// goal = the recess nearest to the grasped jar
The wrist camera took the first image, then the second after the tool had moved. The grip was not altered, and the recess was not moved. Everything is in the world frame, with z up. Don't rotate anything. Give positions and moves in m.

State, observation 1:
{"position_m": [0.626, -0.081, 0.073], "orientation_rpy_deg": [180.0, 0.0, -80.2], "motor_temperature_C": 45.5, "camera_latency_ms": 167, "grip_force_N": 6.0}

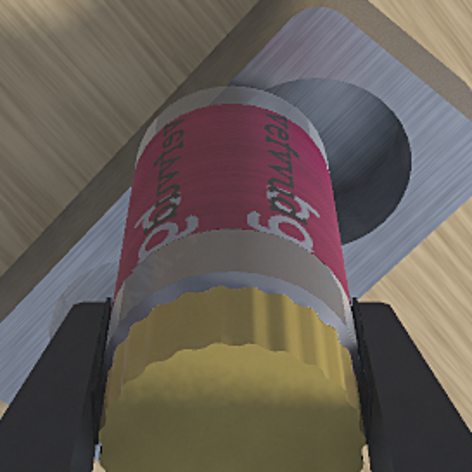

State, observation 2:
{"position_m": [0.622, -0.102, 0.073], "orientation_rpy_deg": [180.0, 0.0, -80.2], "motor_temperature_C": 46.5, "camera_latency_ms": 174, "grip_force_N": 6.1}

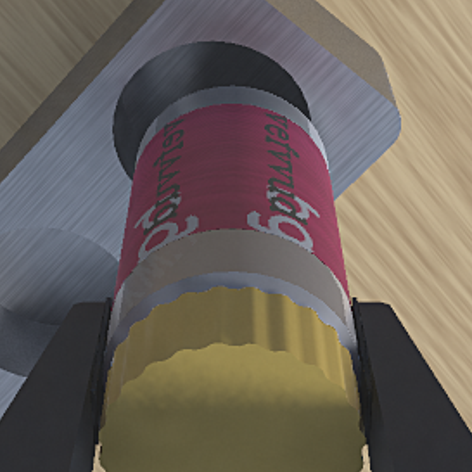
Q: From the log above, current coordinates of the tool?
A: [0.622, -0.102, 0.073]
